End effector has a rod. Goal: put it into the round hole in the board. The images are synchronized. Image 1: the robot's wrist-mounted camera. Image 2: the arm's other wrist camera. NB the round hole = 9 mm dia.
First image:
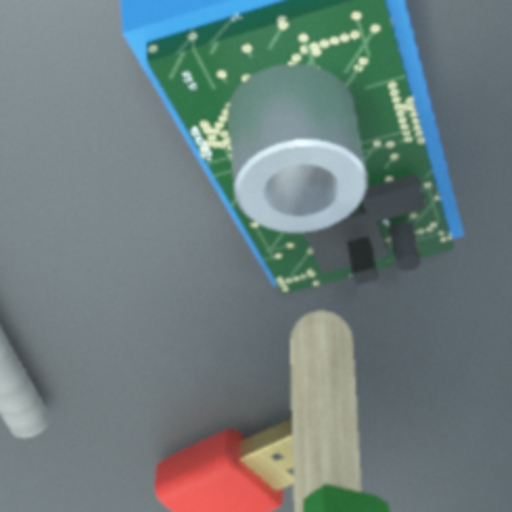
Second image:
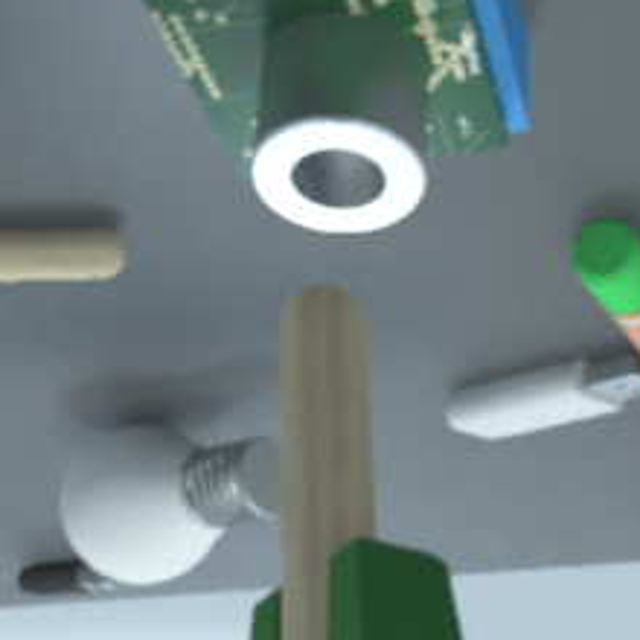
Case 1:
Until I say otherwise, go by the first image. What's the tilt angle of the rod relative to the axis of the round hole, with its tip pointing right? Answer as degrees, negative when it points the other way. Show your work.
Tip at x=320, y=316
20 mm back along its center line: x=326, y=474
If it were straight, that would be at x=342, y=472
The difference has a component of 16.1 px left
At about 9.47 px/mm, that's 16.1 / 9.47 = 1.7 mm
Its rear end leans asin(1.7 / 20) = 5° that way, so its tip points right
Answer: +5

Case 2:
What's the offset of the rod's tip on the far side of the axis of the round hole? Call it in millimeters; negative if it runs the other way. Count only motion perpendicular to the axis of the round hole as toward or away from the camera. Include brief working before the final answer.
The first image: tip at x=320, y=316, round hole at x=302, y=191
The second image: tip at x=322, y=292, round hole at x=338, y=180
Let g be the gap along the axis, d the offset away from the first image's camera, and s the offset to the right in the first image
s ≈ 0.1 mm
In the first image it looks 14.2 mm out along the axis: 0.75 g + 0.66 d = 14.2
In the second image it looks 9.0 mm out along the axis: 0.78 g - 0.62 d + 0.08 s = 9.0
Solving: g = 15.0 mm, d = 4.4 mm
Answer: +4.4
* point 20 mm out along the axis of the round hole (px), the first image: x=322, y=331
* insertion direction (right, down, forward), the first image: [-0.15, -0.88, 0.45]
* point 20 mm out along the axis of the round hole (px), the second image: x=324, y=373
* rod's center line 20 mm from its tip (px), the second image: x=328, y=514
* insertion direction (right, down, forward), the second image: [0.02, -0.89, 0.45]
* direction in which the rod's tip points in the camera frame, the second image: [-0.06, -0.89, 0.45]
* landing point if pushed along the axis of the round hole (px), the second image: x=333, y=147
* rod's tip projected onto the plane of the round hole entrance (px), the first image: x=306, y=215

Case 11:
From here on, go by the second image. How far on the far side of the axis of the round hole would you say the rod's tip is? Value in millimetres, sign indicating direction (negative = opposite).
-4.4
